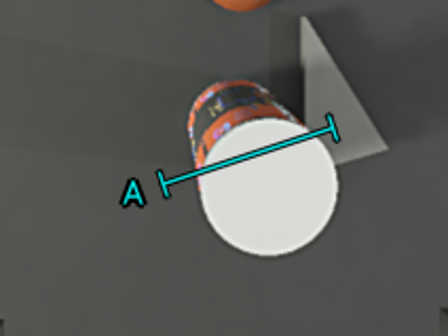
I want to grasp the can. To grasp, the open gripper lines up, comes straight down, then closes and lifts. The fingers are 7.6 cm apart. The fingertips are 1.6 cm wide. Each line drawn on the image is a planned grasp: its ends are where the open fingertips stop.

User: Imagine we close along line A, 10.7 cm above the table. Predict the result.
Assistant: It's held firmly, and lifts cleanly.
